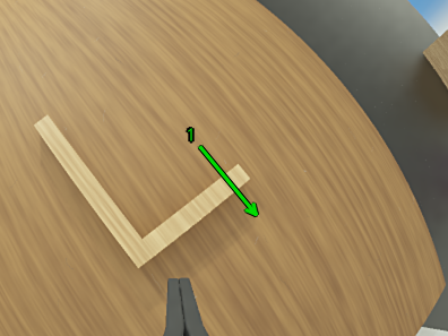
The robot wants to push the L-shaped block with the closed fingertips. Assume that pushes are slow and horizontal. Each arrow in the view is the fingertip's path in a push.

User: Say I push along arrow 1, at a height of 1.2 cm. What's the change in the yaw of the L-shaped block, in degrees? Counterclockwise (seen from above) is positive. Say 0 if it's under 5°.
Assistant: -27
